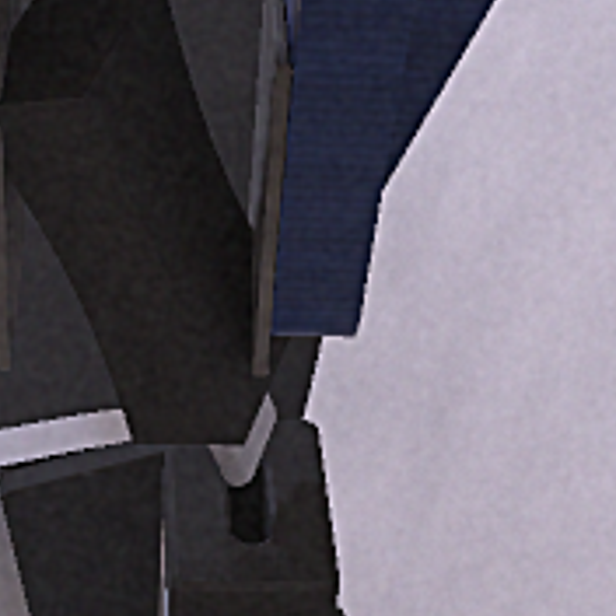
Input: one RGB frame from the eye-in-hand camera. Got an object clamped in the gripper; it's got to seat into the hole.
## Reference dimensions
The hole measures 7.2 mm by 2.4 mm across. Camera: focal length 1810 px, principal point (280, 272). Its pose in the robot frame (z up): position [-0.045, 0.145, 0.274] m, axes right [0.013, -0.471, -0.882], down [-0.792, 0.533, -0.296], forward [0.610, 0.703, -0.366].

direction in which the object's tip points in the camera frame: [0.31, 0.74, 0.60]

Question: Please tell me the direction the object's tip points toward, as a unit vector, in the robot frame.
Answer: [-0.22, 0.67, -0.71]

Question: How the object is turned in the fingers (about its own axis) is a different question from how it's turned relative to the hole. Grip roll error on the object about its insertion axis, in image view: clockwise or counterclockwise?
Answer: clockwise
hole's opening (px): (249, 496)

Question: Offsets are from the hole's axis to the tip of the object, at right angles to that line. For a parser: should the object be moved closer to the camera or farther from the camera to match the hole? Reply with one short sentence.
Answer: It should be moved closer to the camera.

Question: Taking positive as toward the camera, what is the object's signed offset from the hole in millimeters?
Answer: -1.6 mm
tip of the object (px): (252, 448)
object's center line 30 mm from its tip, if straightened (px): (286, 6)

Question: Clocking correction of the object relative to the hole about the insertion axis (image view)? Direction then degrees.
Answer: CCW 22.8 deg

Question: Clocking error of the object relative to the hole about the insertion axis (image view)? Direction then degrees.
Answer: CW 22.8 deg

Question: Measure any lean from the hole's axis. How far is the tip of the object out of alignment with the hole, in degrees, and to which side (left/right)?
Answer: 21.6 degrees, right

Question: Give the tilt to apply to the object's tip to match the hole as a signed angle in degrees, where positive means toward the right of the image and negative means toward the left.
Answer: -21.6°

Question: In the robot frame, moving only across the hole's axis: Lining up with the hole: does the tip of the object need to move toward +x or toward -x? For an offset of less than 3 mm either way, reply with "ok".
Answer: ok
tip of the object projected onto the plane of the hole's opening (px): (249, 478)
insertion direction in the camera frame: [-0.07, 0.80, 0.60]

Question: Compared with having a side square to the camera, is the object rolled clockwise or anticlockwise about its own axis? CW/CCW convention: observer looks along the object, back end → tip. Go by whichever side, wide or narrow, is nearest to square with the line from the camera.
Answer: clockwise

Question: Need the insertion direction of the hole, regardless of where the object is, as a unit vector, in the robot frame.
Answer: [-0.27, 0.88, -0.40]

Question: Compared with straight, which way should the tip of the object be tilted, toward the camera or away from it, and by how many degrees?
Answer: Toward the camera, 2.9°

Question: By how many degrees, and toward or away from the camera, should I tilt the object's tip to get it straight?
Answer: 2.9 degrees, toward the camera.
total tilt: 21.7 degrees
